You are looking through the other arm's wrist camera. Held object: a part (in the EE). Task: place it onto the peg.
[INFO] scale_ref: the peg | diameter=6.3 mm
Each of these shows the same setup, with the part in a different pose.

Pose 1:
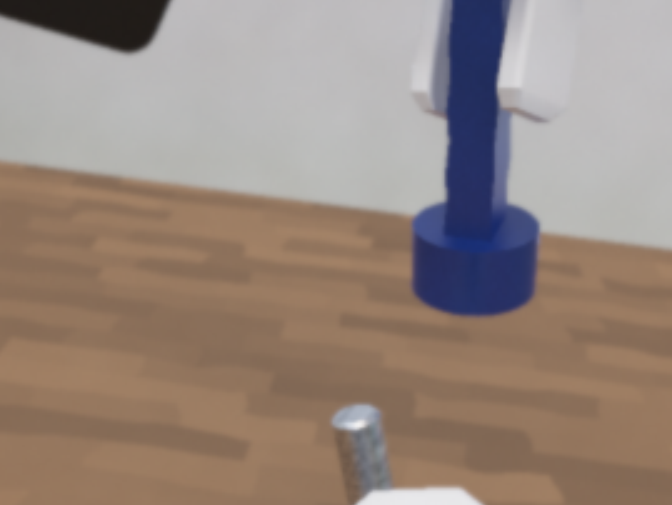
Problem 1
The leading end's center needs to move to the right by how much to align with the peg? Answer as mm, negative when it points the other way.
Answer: -18
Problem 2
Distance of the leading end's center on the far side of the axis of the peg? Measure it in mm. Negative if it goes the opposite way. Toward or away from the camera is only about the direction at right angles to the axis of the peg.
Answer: 23
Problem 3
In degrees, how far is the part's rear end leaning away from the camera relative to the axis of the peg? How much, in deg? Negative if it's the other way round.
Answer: -10
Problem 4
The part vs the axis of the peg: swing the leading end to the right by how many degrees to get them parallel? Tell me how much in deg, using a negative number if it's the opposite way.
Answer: 9

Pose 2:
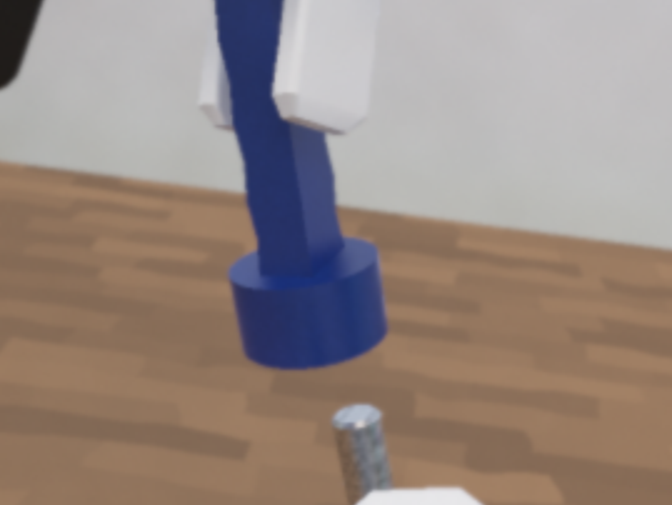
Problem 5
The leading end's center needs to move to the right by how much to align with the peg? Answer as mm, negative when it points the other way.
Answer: 3
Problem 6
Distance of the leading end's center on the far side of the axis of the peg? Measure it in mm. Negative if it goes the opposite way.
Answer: -2
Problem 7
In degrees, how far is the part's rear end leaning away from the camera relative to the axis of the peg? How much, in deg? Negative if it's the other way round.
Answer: -3
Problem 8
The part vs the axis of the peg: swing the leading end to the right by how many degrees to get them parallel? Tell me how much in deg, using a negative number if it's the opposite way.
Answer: 2

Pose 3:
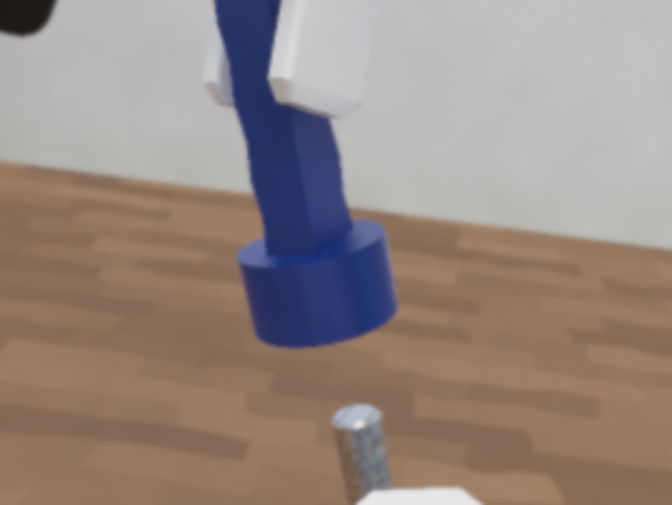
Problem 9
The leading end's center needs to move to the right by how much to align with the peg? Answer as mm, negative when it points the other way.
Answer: 1
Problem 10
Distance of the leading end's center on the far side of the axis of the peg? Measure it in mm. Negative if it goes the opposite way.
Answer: -1
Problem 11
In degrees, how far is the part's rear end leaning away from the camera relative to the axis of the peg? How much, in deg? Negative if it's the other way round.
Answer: 0
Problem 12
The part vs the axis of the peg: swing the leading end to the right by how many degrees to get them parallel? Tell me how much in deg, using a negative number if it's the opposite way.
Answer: 0

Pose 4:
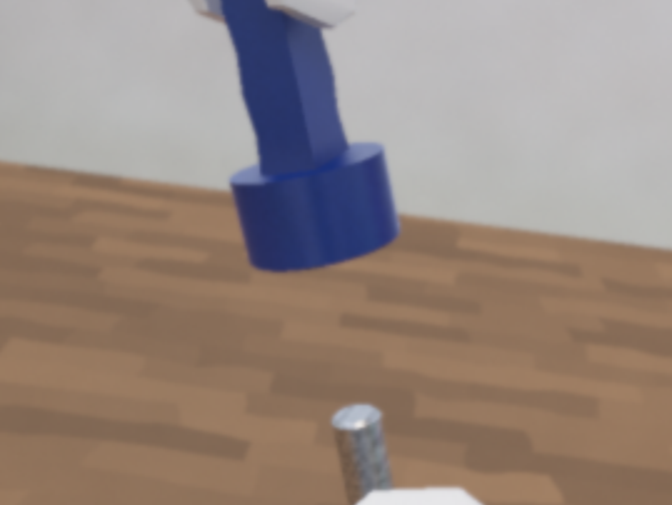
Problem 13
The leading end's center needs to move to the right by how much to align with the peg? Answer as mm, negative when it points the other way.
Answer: 0
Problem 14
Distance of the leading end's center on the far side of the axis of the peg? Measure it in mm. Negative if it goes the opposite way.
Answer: -5
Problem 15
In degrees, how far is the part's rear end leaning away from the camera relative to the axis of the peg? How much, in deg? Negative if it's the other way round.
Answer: 2
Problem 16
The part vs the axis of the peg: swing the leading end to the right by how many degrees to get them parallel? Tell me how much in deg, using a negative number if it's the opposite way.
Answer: -1

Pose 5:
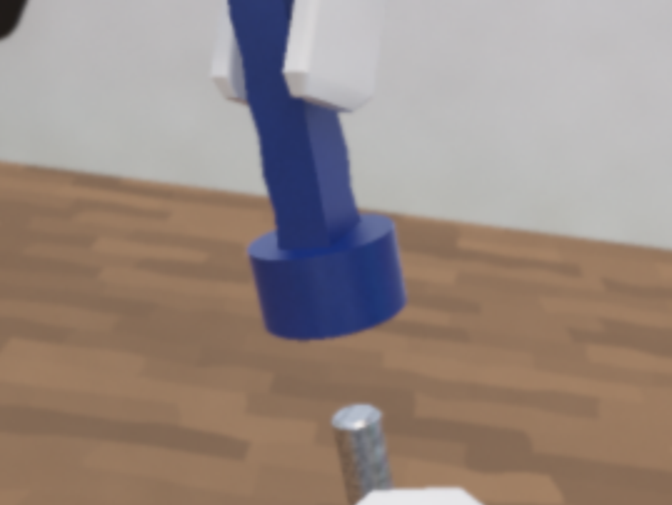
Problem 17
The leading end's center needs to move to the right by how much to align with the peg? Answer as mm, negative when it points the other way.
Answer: 0
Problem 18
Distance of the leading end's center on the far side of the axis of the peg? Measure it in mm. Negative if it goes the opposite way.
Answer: 0
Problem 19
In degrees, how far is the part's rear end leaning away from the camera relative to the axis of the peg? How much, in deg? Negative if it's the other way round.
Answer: 0
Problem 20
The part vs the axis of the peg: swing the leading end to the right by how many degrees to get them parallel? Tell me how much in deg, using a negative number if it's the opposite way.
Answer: 0

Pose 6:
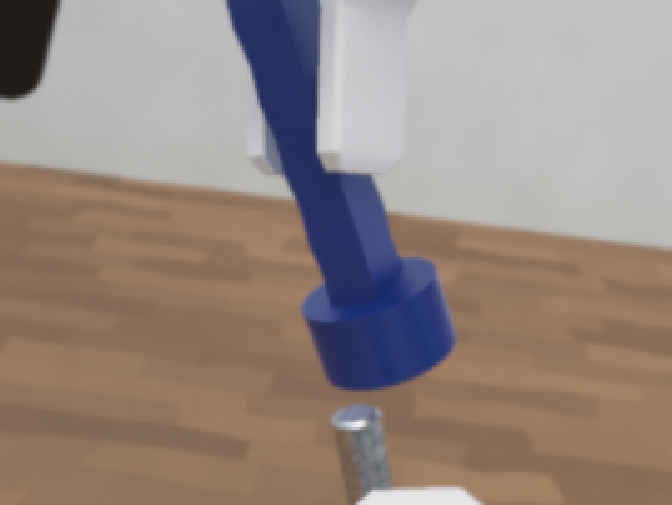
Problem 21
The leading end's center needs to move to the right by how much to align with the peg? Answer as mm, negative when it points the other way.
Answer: -6
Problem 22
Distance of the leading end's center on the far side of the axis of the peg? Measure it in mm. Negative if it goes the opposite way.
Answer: 5
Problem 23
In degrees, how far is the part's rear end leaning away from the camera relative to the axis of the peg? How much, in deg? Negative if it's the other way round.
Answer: -3
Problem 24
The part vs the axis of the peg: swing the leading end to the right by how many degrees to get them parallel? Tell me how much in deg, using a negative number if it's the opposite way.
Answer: -8

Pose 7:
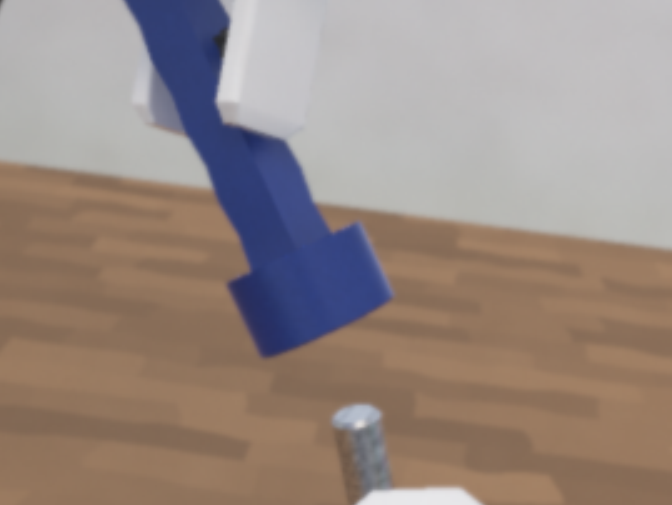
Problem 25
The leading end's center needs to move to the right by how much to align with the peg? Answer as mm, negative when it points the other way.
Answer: 1
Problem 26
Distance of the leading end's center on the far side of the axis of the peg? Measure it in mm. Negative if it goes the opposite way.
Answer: -2
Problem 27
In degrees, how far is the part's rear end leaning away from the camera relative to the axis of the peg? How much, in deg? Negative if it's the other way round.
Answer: 15
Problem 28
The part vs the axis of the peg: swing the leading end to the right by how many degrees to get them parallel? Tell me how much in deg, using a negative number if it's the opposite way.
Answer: -14

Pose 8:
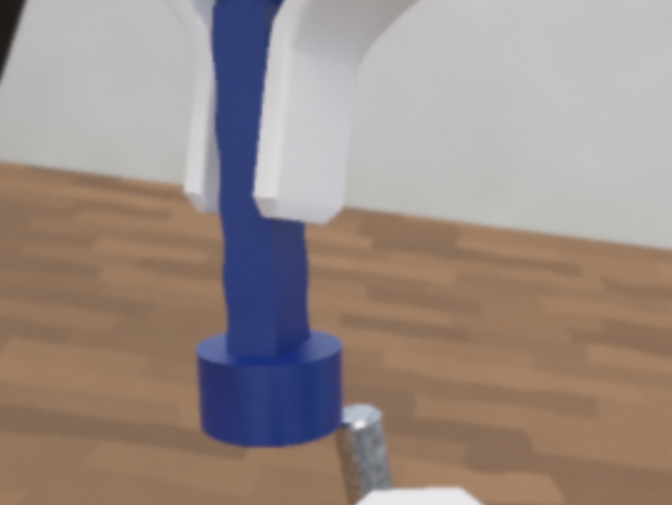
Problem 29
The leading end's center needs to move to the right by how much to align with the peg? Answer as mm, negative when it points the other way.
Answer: 10
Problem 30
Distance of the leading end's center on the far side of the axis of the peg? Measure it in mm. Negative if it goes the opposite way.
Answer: -1
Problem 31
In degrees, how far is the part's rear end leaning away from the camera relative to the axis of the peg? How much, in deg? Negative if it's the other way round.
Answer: 4
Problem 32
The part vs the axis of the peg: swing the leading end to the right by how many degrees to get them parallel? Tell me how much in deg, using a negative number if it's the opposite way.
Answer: 10
